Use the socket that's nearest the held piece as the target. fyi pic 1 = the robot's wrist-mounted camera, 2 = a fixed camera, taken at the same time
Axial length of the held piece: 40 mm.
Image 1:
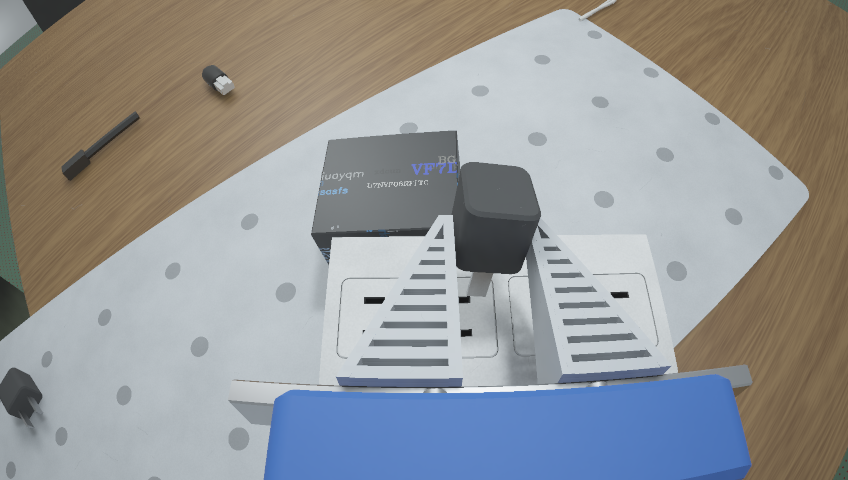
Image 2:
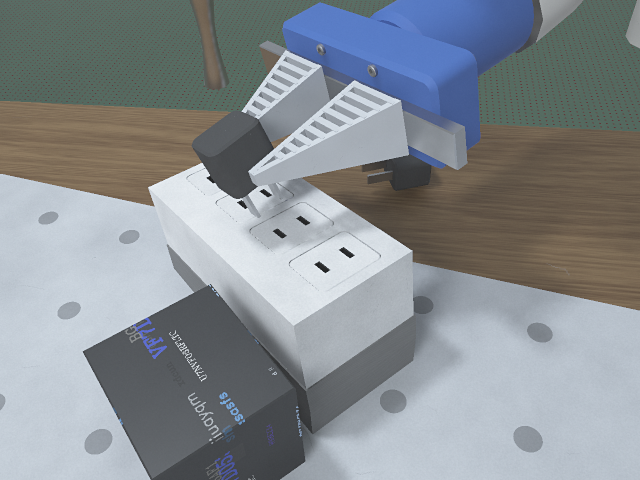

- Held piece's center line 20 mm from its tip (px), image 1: (486, 237)
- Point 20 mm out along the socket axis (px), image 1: (464, 291)
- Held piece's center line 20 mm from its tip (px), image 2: (246, 170)
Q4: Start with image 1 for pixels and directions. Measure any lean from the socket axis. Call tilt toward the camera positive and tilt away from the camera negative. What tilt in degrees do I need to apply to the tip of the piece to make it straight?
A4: -15°
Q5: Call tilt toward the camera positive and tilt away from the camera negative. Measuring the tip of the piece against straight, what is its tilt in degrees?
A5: +15°
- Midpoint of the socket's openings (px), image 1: (460, 316)
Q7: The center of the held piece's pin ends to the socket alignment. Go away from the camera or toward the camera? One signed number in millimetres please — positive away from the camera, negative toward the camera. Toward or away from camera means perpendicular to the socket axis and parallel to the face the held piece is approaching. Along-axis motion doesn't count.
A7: -8
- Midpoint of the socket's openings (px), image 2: (291, 226)
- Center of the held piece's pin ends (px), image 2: (267, 205)
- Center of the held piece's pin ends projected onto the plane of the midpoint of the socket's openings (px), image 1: (471, 297)
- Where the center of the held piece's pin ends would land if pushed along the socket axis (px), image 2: (272, 230)
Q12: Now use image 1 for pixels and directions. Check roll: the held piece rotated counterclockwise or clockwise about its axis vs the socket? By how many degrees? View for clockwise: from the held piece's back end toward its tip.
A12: 0°
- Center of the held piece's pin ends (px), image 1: (474, 280)
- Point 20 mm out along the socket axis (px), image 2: (284, 189)
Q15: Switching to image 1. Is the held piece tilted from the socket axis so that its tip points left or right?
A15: Left
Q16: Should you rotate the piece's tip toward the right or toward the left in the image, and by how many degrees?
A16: Toward the right, 4°
